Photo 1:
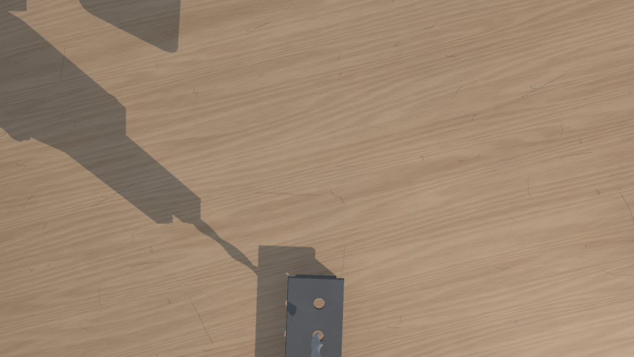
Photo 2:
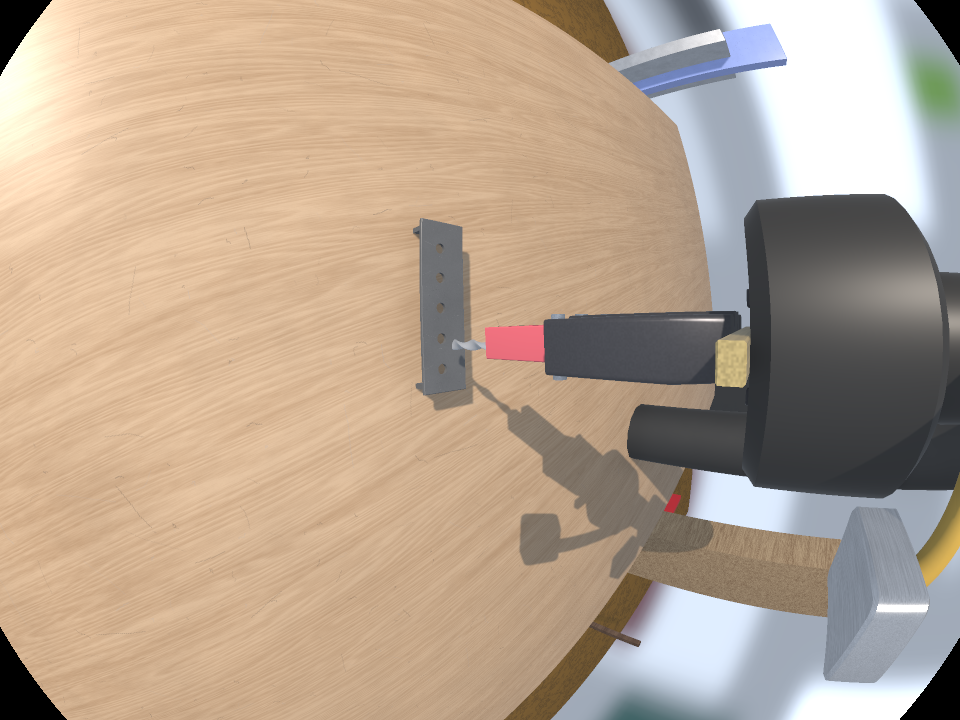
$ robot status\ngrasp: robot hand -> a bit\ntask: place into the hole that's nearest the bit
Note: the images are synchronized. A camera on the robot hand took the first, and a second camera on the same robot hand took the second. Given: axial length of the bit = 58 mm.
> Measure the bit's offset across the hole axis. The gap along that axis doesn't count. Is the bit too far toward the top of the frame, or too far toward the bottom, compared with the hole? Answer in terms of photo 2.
Too far toward the bottom
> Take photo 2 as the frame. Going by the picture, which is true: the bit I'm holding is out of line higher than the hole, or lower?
lower
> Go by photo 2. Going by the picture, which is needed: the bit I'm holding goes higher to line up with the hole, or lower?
higher
